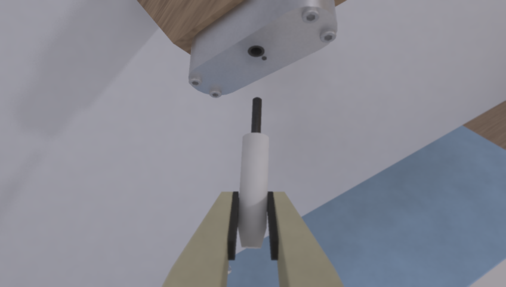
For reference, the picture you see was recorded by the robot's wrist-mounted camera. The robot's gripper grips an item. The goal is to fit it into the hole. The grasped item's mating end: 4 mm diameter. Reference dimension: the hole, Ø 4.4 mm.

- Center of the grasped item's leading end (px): (257, 98)
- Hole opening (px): (256, 51)
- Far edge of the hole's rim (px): (256, 55)
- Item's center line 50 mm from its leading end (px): (252, 220)
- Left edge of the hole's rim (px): (250, 51)
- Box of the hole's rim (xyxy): [250, 47, 261, 55]
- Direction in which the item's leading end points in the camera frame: [0.04, -0.92, 0.38]
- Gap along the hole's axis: 10.6 mm
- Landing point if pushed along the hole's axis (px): (257, 77)
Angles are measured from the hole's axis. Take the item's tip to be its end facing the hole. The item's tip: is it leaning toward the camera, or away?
toward
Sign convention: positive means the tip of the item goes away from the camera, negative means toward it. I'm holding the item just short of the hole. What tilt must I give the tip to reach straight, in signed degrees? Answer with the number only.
2
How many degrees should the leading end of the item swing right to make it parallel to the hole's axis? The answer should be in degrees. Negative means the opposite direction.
-2
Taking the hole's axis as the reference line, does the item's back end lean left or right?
Left
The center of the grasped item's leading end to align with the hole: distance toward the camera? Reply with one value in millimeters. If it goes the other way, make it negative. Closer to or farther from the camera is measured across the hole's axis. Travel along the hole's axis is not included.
16.9
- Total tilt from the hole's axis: 3 degrees
